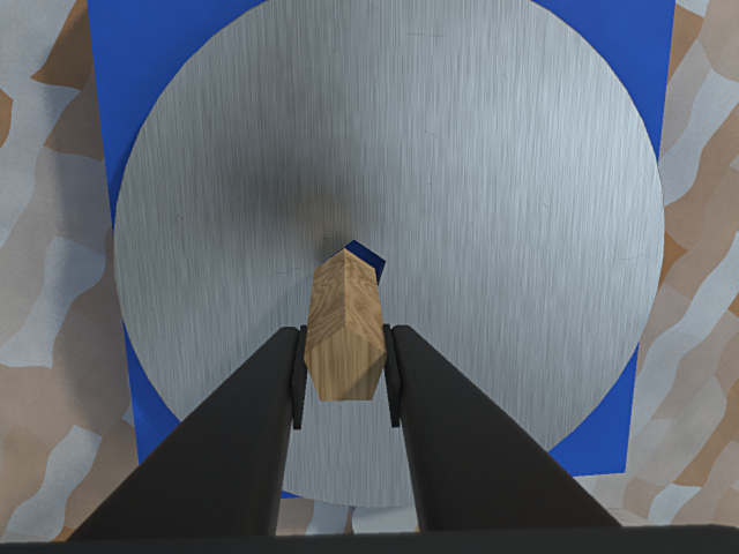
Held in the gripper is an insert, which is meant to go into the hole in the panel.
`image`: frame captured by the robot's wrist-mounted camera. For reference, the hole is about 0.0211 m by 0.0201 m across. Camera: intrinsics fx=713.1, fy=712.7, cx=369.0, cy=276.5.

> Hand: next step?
Swing the insert's back end 5 degrees to the right, pivoting on its tip. Shift the insert 3.6 mm to the right and 2.8 mm further from the camera. Then guide it straight in.
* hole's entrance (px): (354, 272)
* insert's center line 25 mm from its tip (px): (345, 304)
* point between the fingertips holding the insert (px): (345, 343)
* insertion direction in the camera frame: [-0.12, -0.28, 0.95]
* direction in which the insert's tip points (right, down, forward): [-0.04, -0.29, 0.96]
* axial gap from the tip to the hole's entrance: 12.3 mm
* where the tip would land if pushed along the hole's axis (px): (341, 267)
